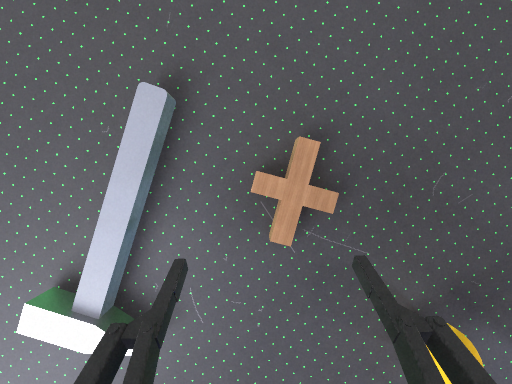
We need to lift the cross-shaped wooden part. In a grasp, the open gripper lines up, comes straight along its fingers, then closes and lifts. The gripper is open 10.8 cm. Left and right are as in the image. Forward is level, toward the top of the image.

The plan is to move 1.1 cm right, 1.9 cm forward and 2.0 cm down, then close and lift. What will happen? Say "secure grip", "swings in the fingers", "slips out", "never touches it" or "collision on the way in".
secure grip
